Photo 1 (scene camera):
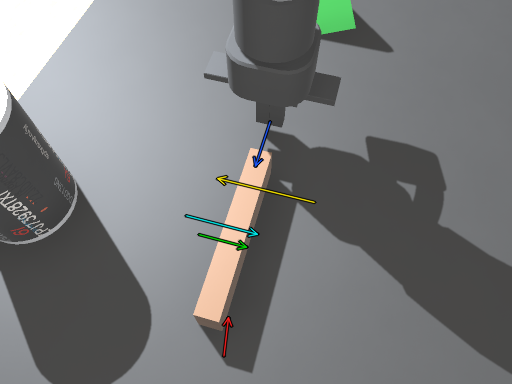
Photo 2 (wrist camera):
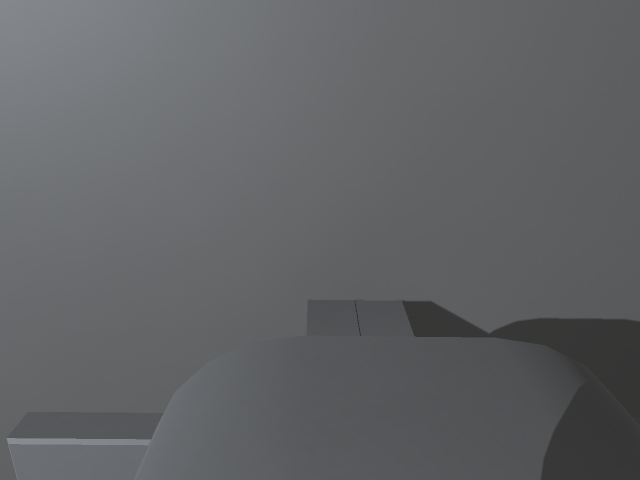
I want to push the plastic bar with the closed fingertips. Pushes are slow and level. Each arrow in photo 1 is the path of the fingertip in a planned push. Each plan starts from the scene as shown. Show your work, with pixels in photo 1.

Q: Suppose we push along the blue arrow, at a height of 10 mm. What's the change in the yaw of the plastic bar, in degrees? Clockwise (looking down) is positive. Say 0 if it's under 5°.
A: Center of mass: [237, 234]
Path: [270, 121] to [255, 165]
Looking along the push, its line passes 4 mm right of the center of mass.
That leaves almost no lever to turn it.
Answer: 0

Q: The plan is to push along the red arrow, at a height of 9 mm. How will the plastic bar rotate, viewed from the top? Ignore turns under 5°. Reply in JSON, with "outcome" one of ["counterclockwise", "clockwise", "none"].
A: Center of mass: [237, 234]
Path: [223, 356] to [228, 317]
The line of the push goes through the center of mass.
That leaves almost no lever to turn it.
Answer: {"outcome": "none"}
